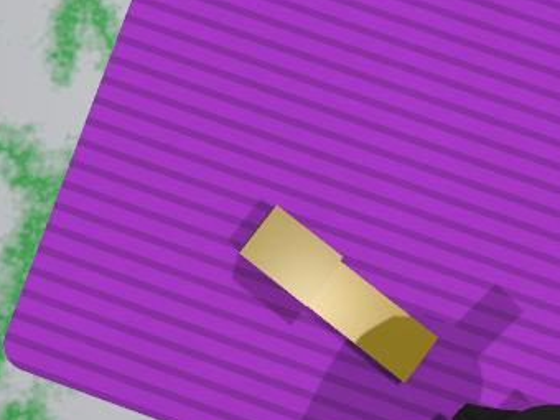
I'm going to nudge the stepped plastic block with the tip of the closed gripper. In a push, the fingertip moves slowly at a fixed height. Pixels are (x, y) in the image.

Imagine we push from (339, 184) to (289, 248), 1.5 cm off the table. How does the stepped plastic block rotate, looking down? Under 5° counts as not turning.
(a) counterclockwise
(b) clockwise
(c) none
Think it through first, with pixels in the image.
In the image, it goes mostly down.
The center of mass is at (312, 274).
The push's line passes left of the center of mass.
Pushing down, left of the center of mass, turns it counterclockwise.
Answer: a
